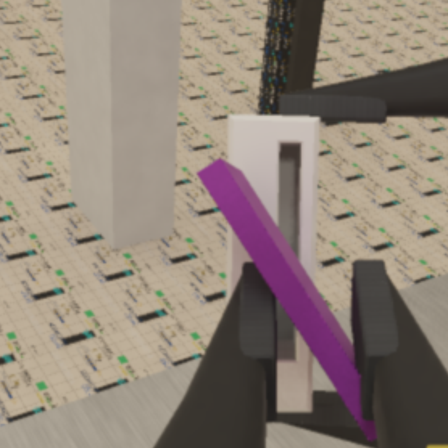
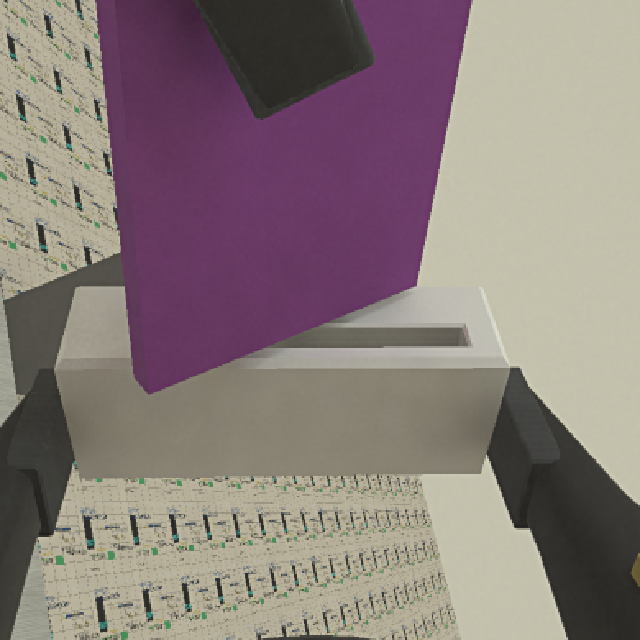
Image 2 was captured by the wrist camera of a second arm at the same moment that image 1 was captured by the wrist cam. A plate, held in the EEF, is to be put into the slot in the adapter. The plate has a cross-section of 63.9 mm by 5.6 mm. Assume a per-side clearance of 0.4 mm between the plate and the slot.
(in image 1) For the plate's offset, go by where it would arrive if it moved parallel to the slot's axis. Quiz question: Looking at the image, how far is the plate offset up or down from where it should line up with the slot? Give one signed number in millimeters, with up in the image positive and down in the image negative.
-4.1 mm
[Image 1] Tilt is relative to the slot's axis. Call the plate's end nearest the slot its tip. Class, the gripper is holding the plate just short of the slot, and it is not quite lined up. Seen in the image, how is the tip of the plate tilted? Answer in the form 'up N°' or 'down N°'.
down 2°
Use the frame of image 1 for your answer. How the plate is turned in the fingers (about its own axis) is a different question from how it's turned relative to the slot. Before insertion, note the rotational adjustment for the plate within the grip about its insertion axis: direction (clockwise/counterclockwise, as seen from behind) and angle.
Clockwise, 31°
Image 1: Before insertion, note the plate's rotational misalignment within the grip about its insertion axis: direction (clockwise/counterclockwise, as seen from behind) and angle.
Counterclockwise, 31°
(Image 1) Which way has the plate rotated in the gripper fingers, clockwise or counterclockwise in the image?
Counterclockwise
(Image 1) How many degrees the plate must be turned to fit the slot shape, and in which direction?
34° clockwise
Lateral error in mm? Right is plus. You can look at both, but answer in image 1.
1.4 mm
